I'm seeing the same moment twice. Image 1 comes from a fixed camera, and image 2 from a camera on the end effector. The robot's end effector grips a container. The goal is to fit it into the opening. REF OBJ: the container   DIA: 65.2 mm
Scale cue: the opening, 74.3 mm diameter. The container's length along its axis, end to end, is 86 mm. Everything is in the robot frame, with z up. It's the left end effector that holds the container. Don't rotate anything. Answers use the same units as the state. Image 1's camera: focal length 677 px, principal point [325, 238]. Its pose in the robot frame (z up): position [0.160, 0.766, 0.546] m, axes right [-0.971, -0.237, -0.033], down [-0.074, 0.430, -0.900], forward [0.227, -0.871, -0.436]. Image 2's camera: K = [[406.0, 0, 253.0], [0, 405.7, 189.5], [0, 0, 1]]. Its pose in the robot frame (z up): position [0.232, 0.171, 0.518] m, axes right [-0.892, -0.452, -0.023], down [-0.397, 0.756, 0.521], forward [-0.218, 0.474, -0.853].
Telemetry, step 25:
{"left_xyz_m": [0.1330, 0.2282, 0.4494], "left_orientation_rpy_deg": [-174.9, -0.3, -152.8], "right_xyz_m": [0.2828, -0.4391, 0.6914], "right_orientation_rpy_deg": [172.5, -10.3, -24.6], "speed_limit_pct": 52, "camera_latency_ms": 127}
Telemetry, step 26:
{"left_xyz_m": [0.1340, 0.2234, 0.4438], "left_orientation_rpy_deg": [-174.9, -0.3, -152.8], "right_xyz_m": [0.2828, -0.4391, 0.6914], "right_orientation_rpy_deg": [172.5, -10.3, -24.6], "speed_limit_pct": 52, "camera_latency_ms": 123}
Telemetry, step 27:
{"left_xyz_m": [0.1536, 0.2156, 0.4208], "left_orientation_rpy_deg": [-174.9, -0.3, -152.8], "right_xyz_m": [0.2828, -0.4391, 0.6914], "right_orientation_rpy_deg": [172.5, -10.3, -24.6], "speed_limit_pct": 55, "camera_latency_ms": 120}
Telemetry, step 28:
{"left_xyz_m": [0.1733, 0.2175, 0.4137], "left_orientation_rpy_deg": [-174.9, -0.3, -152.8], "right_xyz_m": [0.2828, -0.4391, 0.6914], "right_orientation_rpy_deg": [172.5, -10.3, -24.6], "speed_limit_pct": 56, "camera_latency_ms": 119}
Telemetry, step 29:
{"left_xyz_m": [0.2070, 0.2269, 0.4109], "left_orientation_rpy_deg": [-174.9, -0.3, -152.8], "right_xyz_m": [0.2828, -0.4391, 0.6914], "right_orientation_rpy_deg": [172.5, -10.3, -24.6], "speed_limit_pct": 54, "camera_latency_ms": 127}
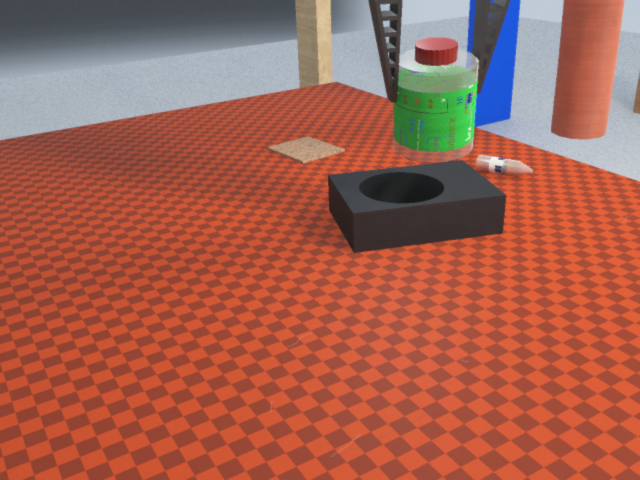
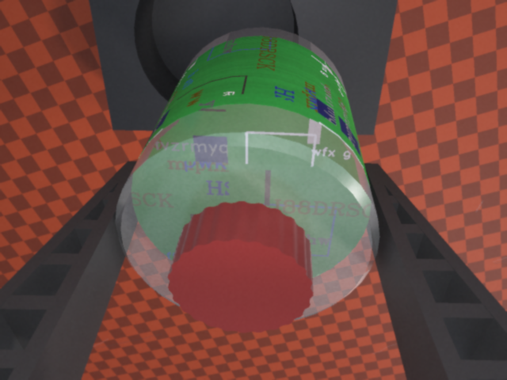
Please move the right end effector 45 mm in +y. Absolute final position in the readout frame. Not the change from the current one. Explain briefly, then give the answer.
Now at [0.2828, -0.4391, 0.6914]
Move by [0.0000, 0.0450, 0.0000]
x: 0.2828 + 0.0000 = 0.2828
y: -0.4391 + 0.0450 = -0.3941
z: 0.6914 + 0.0000 = 0.6914
=> [0.2828, -0.3941, 0.6914]
